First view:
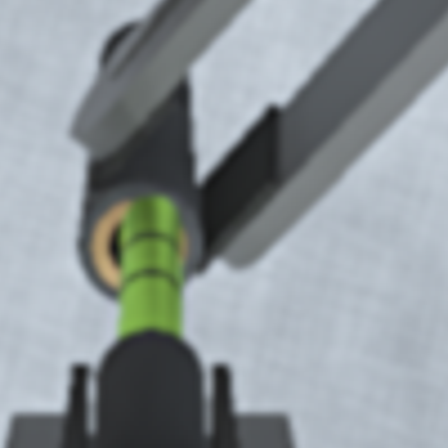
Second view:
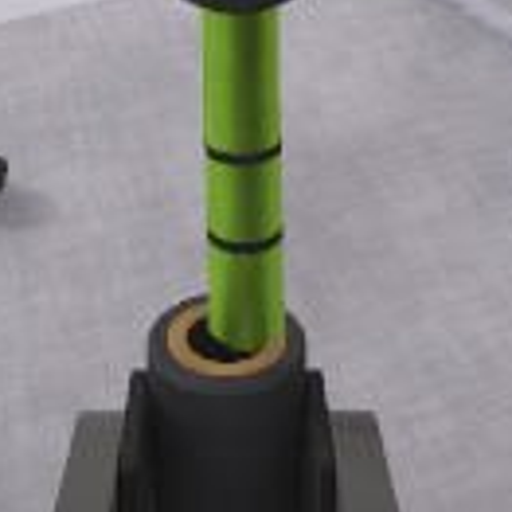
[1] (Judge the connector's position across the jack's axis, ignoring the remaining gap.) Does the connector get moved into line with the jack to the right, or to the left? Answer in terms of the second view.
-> left
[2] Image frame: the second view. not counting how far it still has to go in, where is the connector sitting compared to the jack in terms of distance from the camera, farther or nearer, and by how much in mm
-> nearer, 4.2 mm
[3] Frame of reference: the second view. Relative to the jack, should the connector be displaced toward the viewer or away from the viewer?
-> Away from the viewer
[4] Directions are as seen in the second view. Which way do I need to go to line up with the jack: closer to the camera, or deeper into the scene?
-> Deeper into the scene.
